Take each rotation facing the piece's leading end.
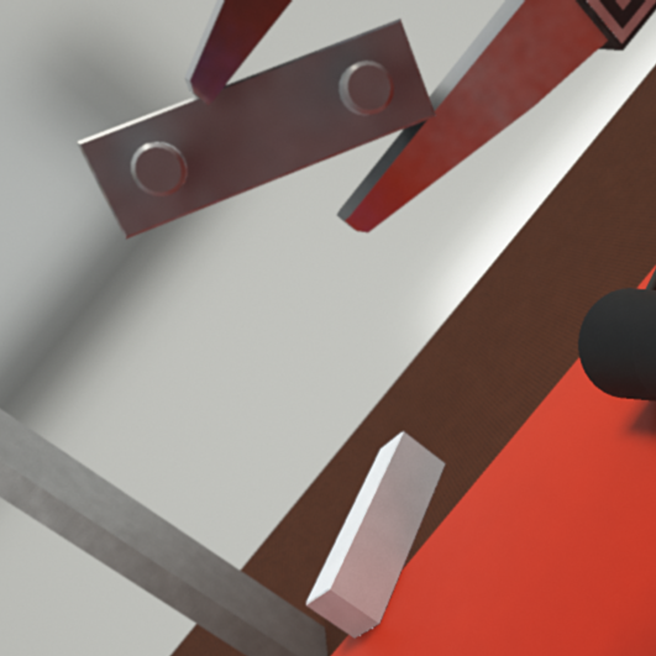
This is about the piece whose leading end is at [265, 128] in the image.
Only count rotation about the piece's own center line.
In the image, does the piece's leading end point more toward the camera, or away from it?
toward
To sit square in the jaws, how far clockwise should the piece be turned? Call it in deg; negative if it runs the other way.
-28
